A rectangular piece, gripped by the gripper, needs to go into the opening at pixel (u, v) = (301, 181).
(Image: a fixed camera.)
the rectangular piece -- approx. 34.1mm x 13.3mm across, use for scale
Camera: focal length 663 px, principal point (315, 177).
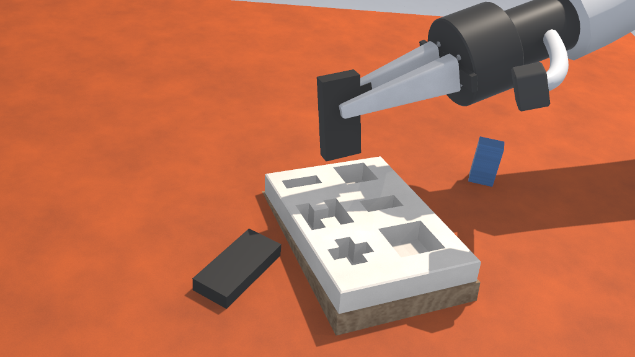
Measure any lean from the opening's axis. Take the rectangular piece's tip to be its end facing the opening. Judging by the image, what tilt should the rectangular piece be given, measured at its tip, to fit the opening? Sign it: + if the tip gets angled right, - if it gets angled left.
-6°

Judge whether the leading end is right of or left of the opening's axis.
Right

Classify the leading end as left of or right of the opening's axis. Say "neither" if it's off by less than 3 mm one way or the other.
Right

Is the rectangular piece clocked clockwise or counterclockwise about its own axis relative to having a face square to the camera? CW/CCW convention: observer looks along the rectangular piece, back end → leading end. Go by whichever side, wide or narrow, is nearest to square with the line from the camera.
Counterclockwise

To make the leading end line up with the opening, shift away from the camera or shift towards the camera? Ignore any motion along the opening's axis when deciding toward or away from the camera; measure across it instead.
Away

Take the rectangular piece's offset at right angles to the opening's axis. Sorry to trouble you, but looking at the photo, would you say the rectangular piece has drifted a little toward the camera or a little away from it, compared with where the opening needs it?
toward

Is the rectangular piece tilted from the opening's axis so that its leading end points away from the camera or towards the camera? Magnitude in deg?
Away, 1°
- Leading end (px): (340, 154)
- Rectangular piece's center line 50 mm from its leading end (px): (339, 103)
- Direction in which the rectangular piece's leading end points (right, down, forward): [0.05, 0.85, 0.53]
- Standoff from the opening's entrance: 37 mm
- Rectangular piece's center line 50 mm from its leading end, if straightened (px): (345, 103)
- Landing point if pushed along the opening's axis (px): (337, 188)
